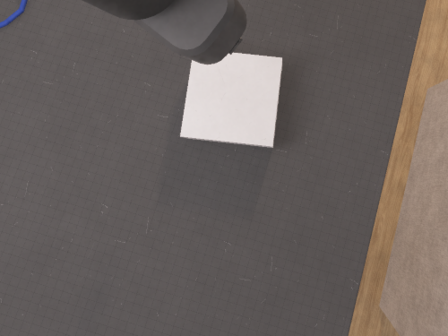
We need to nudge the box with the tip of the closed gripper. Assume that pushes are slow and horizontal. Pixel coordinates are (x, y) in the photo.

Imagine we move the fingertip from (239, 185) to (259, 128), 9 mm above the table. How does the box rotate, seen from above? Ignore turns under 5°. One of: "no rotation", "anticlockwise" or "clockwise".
anticlockwise
